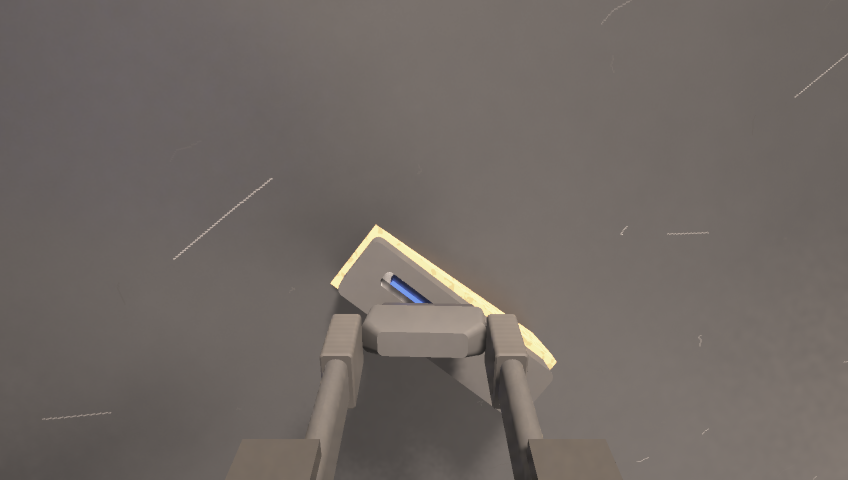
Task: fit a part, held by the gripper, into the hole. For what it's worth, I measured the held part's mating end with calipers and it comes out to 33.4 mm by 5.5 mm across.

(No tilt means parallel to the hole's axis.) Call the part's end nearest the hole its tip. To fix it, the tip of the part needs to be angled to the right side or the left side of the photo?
It needs to be angled to the left side.
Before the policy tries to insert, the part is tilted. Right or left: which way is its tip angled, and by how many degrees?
Right, 4.9 degrees
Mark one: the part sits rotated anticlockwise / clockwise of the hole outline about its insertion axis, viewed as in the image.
anticlockwise
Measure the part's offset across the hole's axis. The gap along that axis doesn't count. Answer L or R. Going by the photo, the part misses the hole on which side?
R
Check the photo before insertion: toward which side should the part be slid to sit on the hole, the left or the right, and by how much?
The left, 2.6 mm
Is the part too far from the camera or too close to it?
Too far from the camera, by 1.1 mm.
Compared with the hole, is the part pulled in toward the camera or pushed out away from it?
Pushed out
